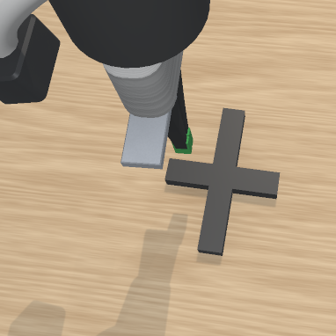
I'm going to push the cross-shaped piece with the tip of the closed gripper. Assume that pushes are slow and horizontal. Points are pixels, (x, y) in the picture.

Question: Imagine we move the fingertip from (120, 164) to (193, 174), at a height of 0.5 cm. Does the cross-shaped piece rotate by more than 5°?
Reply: No
